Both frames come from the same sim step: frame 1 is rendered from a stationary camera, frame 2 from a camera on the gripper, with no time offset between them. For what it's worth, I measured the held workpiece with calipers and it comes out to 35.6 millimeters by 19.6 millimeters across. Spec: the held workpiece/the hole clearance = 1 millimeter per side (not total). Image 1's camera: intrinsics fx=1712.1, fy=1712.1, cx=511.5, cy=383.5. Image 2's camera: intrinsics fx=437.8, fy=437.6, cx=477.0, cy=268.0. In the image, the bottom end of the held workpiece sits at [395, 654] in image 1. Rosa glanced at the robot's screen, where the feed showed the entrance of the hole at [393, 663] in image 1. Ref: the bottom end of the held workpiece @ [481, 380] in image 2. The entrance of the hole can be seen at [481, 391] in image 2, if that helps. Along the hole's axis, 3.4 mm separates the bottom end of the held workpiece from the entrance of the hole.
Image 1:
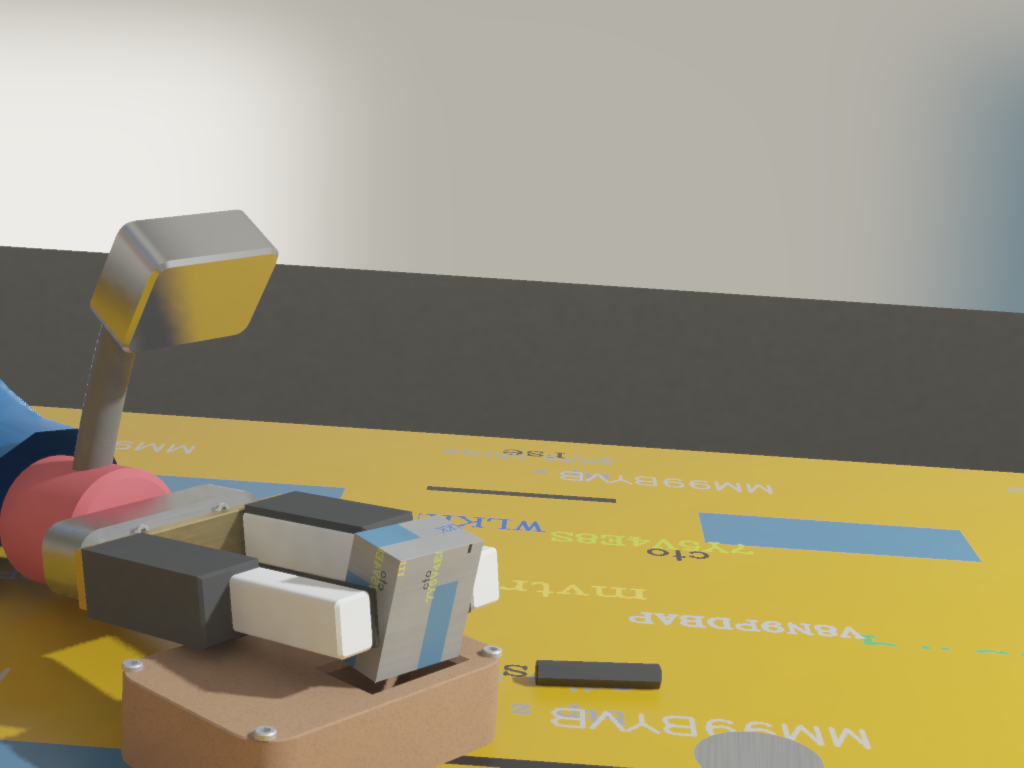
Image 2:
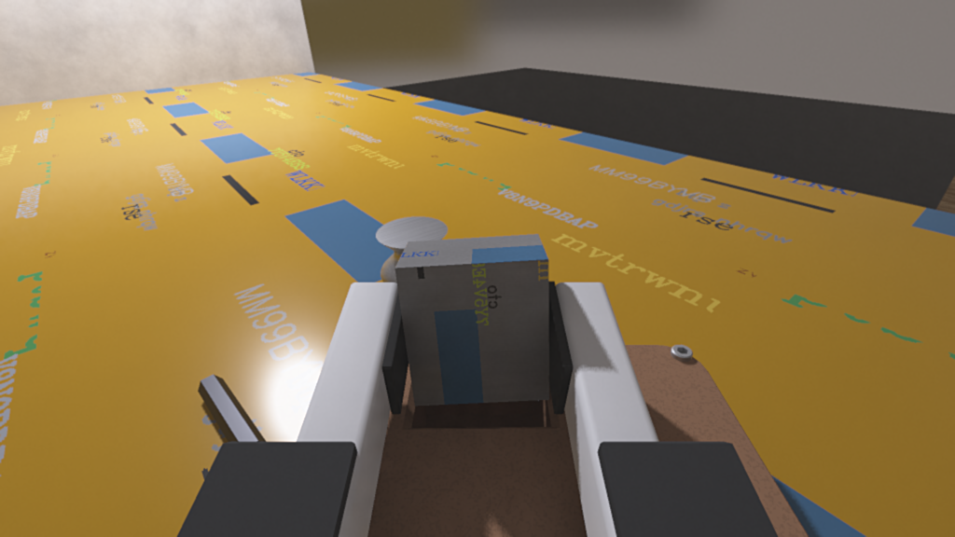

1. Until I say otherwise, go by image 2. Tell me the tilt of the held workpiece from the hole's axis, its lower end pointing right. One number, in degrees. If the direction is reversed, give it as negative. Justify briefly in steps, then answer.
Lower end at [481, 380]
30 mm back along its center line: [474, 284]
If it were straight, that would be at [479, 293]
The difference has a component of 4.0 px left
At about 3.93 px/mm, that's 4.0 / 3.93 = 1.0 mm
Its upper end leans asin(1.0 / 30) = 2° that way, so its lower end points right
=> 2
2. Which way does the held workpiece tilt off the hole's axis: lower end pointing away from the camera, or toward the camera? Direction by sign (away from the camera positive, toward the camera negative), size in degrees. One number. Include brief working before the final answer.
If it were straight, the held workpiece would be seen about 45° from end-on
It's seen about 54° from end-on
Its upper end leans 54 - 45 = 9° away from the camera, so its lower end points toward the camera
=> -9
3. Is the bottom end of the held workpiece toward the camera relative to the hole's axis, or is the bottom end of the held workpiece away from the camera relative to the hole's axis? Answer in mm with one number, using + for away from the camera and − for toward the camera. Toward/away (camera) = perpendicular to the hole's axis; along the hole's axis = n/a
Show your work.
Image 2: lower end at [481, 380], hole at [481, 391]
Image 1: lower end at [395, 654], hole at [393, 663]
Let g be the gap along the axis, d the offset away from image 2's camera, and s the offset to the right in image 2
s ≈ 0.3 mm
In image 2 it looks 3.1 mm out along the axis: 0.68 g + 0.73 d = 3.1
In image 1 it looks 2.8 mm out along the axis: 0.92 g - 0.26 d - 0.28 s = 2.8
Solving: g = 3.4 mm, d = 1.1 mm
=> 1.1
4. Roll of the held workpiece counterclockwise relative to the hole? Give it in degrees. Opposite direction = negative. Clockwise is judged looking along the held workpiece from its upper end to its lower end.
1
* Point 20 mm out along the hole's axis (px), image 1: [396, 601]
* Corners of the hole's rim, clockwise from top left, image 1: [323, 668], [412, 638], [461, 659], [372, 690]
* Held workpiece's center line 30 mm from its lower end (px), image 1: [414, 565]
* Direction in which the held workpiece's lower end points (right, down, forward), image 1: [-0.21, 0.93, 0.30]
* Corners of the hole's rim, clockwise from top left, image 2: [420, 366], [542, 364], [551, 421], [410, 423]
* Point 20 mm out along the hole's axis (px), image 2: [479, 337]
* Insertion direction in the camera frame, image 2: [0.03, 0.86, 0.52]
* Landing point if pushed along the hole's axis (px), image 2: [482, 388]
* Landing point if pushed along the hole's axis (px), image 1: [395, 665]
